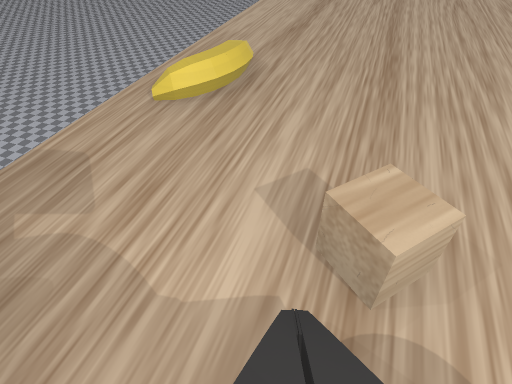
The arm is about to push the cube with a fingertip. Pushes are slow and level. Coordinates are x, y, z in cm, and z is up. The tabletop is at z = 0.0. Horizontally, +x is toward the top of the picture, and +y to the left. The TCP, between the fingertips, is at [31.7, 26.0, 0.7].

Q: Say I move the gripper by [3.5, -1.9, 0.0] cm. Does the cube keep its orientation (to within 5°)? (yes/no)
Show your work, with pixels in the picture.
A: The push goes from [293, 319] to [331, 238].
In the picture, it goes mostly up.
The center of mass is at [380, 233]. Projected to the push's height, it's at [374, 249].
The push's line passes left of the center of mass.
Pushing up, left of the center of mass, turns it clockwise.
Answer: no

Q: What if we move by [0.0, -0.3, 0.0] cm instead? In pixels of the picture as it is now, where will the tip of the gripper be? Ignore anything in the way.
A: [302, 319]

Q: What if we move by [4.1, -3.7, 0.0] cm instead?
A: [370, 228]

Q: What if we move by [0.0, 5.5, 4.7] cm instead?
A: [80, 231]

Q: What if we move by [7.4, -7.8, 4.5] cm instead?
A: [474, 94]
